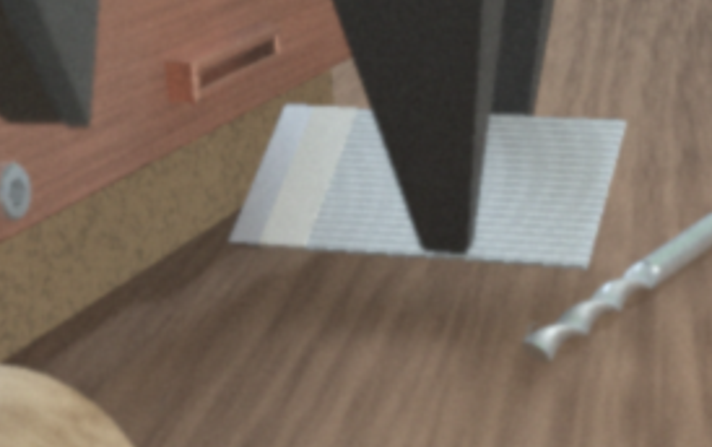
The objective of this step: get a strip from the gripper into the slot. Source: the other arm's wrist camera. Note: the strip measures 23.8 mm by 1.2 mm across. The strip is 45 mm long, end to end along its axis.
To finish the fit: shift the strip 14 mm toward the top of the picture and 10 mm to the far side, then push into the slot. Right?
Not yet. Twist the strip 31.4° clockwise, as seen from its tail end. Then make that move, and push it straight in.
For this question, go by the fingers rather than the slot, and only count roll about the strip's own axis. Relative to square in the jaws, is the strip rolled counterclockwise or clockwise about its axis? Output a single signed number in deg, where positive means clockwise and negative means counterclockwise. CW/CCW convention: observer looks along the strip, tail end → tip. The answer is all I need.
-22.4
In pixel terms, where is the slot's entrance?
[241, 62]
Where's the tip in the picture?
[259, 174]
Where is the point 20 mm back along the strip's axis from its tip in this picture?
[407, 182]
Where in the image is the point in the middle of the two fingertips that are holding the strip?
[475, 210]
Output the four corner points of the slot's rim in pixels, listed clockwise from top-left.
[200, 72], [277, 37], [278, 52], [201, 88]
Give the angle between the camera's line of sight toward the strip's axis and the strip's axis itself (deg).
65.9
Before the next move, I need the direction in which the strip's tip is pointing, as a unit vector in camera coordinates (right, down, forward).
[-0.96, -0.11, 0.27]
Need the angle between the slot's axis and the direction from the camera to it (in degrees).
65.5
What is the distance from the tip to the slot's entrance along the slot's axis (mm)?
8
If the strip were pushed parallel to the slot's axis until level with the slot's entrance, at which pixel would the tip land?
[205, 171]
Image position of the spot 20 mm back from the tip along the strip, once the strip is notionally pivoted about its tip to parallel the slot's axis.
[407, 183]
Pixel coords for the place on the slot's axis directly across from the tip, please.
[294, 64]
